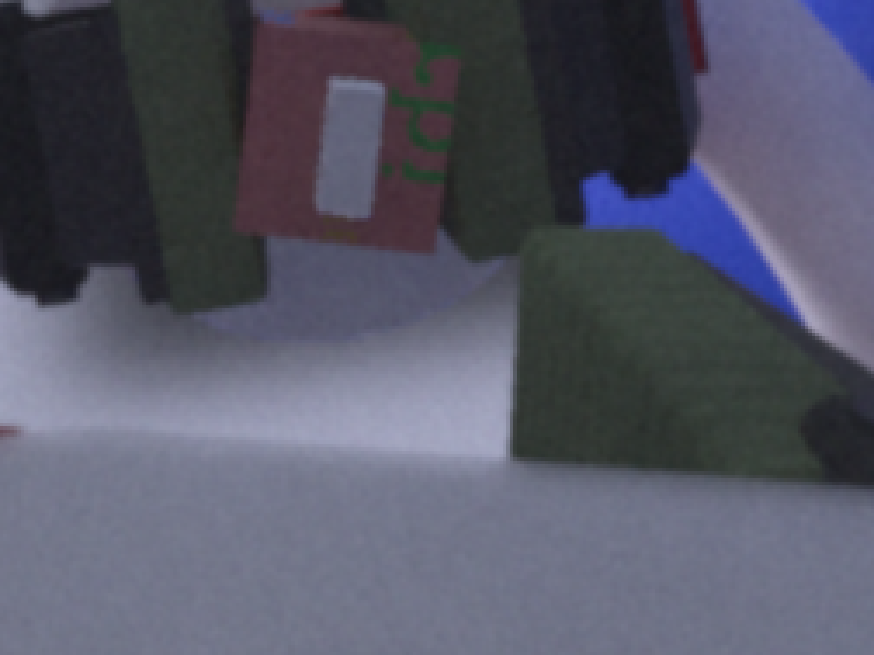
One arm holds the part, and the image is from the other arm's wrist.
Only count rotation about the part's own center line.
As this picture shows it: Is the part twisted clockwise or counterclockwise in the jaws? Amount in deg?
17 deg clockwise
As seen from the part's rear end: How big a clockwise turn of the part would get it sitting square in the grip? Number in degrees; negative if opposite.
17
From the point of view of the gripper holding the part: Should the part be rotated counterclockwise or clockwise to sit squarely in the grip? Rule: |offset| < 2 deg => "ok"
Clockwise
